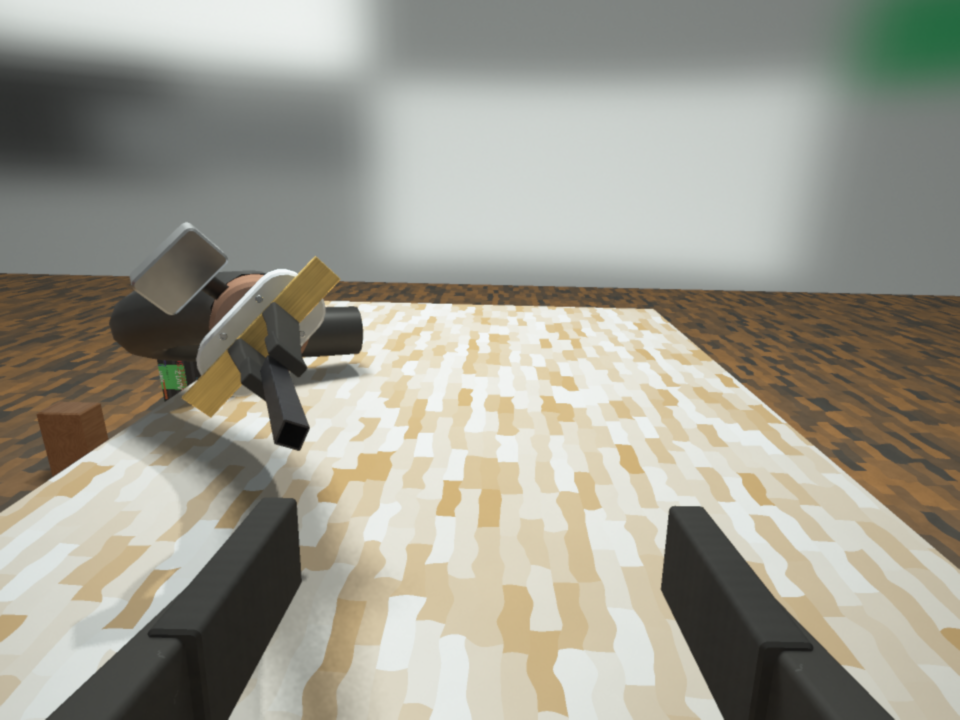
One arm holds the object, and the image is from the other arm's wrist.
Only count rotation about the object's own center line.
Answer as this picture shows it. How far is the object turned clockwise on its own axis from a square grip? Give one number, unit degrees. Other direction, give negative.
-19
